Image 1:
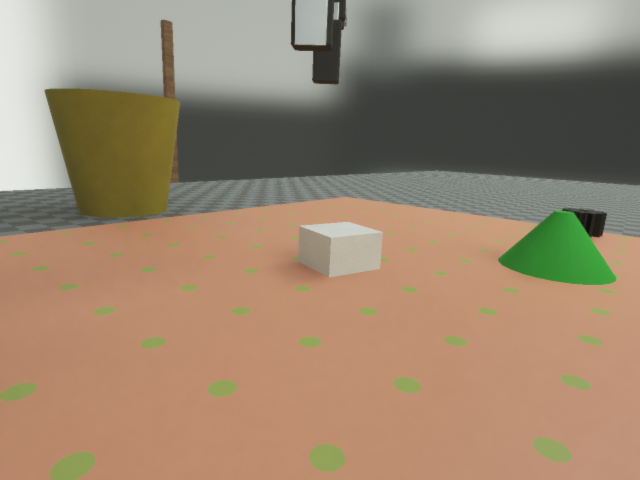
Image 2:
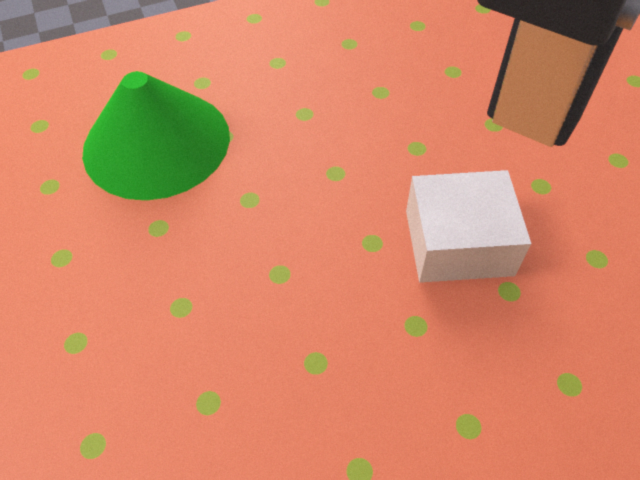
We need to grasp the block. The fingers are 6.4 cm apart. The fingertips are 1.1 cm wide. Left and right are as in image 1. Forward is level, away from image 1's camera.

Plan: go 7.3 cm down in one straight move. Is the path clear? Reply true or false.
true
